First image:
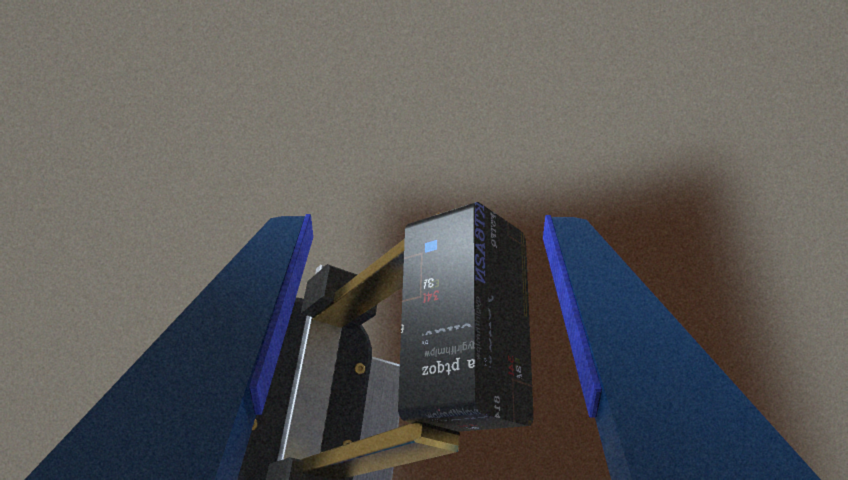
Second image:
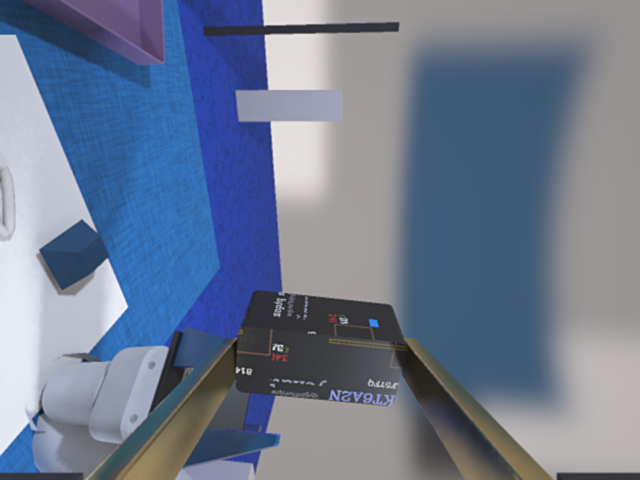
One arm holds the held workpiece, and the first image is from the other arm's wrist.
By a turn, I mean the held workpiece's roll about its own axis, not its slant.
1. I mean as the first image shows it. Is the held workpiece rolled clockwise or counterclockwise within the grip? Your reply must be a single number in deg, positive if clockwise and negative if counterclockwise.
-7
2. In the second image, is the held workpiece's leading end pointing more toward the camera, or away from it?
Away
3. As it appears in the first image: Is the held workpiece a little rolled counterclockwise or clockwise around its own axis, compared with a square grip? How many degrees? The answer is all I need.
7° counterclockwise
